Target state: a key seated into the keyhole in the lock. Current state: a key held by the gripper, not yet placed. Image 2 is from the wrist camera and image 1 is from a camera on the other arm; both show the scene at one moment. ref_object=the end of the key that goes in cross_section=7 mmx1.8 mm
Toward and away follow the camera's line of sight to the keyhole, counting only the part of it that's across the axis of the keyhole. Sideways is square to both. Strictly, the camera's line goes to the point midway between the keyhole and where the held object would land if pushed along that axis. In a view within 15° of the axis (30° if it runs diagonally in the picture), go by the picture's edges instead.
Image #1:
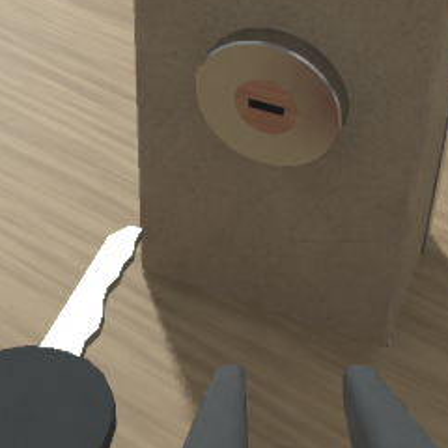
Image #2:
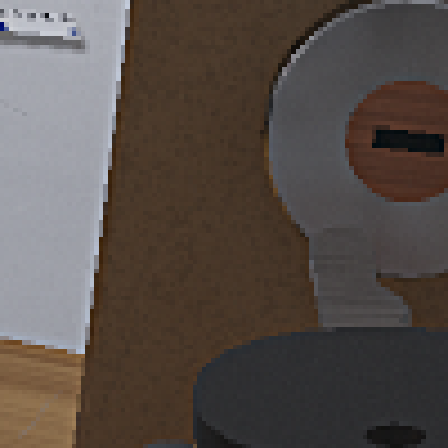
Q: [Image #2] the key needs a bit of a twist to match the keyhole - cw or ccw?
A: cw
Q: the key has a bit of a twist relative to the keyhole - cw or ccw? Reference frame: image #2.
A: ccw
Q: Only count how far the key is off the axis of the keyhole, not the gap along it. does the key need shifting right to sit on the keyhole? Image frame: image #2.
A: yes
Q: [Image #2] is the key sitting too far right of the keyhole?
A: no
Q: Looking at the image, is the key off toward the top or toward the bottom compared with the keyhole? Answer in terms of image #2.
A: It's off toward the top of the image.
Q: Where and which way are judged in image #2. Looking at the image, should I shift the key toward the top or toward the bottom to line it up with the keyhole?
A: Shift it toward the bottom of the image.
